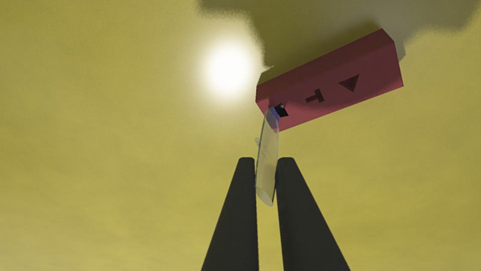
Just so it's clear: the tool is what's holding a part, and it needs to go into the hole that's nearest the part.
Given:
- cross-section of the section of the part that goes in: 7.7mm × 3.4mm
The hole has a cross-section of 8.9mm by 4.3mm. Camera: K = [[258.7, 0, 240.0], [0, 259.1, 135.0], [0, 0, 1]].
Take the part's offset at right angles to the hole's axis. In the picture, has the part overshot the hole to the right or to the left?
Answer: It has overshot to the left.
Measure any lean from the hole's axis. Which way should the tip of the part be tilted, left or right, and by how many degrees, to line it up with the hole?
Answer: Left, 4 degrees
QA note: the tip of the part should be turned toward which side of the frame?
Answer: Left
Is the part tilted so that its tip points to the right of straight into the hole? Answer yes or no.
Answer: yes
